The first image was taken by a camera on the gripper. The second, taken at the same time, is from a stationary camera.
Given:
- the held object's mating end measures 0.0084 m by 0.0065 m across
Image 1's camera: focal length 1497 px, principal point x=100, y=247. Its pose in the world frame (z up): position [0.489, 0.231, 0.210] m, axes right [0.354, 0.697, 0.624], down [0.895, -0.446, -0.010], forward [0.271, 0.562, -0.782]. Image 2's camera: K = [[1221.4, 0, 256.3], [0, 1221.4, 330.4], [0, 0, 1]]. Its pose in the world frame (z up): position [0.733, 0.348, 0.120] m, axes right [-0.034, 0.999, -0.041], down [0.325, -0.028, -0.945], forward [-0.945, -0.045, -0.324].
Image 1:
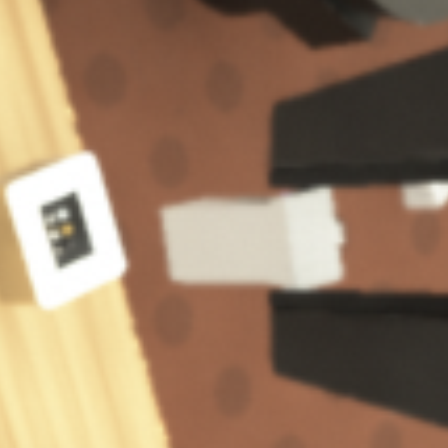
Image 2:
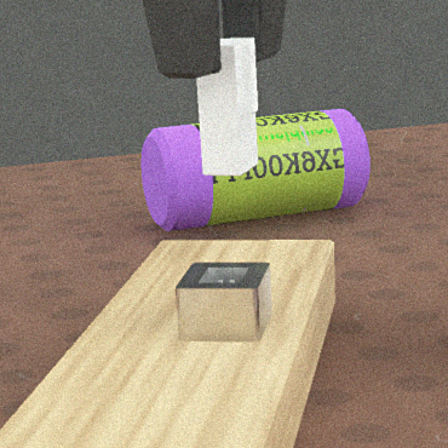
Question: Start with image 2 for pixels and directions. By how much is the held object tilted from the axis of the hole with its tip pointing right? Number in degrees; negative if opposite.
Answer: 1
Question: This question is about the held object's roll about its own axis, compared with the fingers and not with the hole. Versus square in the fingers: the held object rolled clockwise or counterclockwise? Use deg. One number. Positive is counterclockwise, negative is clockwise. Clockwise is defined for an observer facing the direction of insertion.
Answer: 11
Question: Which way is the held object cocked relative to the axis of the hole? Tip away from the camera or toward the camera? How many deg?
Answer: 0°
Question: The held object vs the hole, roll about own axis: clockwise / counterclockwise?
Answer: Clockwise
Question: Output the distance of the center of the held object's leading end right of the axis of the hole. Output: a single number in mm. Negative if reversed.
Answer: 2
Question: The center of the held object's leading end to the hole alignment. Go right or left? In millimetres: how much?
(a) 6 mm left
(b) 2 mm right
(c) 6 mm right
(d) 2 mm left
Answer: d
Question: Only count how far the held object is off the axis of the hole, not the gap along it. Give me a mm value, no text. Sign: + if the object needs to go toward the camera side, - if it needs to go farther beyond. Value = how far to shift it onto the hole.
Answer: -3
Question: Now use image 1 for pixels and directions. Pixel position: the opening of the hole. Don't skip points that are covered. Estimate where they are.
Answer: x=67, y=230
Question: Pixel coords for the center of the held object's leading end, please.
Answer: x=185, y=239
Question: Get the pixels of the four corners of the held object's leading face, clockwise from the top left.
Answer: x=159, y=208, x=201, y=199, x=211, y=270, x=169, y=281
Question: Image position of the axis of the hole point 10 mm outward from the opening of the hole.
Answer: x=118, y=228
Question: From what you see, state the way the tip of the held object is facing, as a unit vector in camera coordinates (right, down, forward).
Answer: [-0.62, 0.00, 0.79]
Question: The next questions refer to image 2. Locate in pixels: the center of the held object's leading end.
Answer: x=230, y=170
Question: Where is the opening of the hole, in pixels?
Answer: x=224, y=275
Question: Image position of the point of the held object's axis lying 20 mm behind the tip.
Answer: x=223, y=43
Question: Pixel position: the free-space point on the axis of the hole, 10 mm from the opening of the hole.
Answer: x=221, y=217
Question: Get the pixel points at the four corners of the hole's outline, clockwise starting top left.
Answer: x=208, y=267, x=248, y=267, x=240, y=282, x=198, y=282
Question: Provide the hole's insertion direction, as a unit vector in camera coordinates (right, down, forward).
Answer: [0.04, 0.95, 0.32]
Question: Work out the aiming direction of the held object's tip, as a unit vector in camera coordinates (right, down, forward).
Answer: [0.05, 0.94, 0.33]
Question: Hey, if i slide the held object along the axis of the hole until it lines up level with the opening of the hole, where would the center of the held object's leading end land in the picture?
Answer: x=236, y=279
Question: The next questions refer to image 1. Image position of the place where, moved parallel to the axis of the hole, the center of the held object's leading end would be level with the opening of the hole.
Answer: x=87, y=241
